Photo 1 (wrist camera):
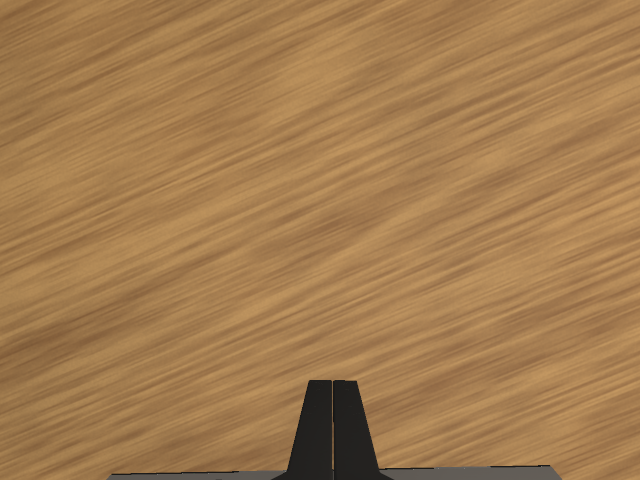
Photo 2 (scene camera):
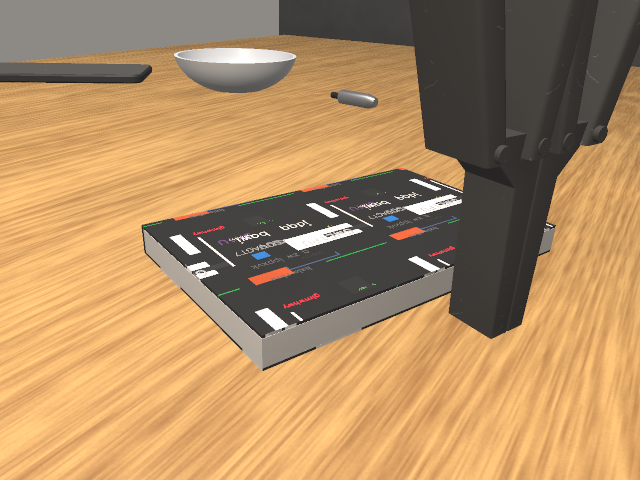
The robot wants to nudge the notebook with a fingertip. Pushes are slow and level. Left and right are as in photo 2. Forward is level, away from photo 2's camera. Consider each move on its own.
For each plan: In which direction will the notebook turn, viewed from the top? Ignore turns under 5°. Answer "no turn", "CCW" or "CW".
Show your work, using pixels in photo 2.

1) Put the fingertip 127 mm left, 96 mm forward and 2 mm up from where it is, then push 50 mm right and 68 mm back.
Center of mass: (353, 238)
Path: (153, 193) to (245, 264)
Looking along the push, its line passes 47 mm right of the center of mass.
Pushing on the right turns it counterclockwise.
Answer: CCW

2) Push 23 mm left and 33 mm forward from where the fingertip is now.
Center of mass: (353, 238)
Path: (484, 318) to (397, 267)
The line of the push goes through the center of mass.
That leaves almost no lever to turn it.
Answer: no turn
